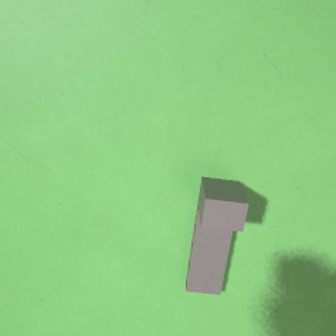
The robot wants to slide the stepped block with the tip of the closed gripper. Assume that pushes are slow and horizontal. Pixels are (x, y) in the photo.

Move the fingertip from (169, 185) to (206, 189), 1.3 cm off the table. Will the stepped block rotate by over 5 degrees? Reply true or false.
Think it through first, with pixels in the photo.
In the photo, it goes mostly right.
The center of mass is at (215, 226).
The push's line passes above the center of mass.
Pushing right, above the center of mass, turns it clockwise.
Answer: true
